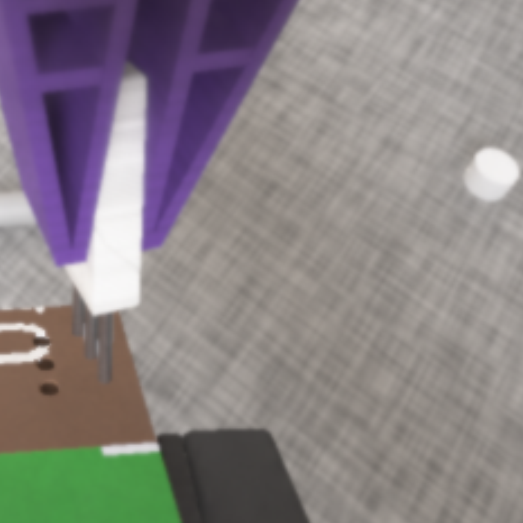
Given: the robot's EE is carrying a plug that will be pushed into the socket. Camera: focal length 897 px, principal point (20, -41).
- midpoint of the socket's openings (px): (45, 362)
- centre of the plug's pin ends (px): (91, 354)
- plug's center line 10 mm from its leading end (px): (92, 268)
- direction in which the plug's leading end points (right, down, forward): [0.01, 0.96, 0.27]
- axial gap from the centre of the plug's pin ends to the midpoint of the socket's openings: 2.9 mm
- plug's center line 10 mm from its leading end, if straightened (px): (92, 268)
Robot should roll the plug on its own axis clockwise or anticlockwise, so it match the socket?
clockwise
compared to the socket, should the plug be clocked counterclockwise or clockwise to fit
clockwise
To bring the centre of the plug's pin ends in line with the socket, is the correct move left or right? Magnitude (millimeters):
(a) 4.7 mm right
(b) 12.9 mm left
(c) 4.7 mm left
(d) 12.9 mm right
c
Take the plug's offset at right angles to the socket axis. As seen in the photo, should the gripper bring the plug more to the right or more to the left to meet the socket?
It should bring it more to the left.
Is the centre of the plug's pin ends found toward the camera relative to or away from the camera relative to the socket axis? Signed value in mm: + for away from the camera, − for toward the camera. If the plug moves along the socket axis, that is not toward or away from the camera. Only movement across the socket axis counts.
-2.1
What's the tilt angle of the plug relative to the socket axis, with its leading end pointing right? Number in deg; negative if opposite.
0.1
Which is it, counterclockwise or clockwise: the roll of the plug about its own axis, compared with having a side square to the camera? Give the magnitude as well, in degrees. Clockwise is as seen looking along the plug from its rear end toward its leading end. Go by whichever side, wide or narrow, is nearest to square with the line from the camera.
counterclockwise, 22.6°
